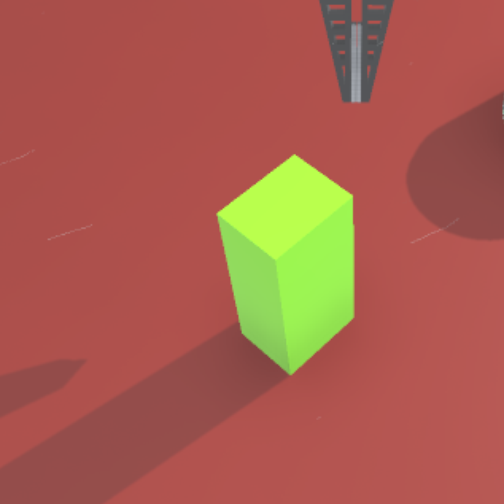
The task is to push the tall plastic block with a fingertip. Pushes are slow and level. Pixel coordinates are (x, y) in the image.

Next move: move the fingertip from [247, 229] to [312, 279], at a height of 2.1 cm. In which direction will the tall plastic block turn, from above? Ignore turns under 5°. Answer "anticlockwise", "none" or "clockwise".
clockwise
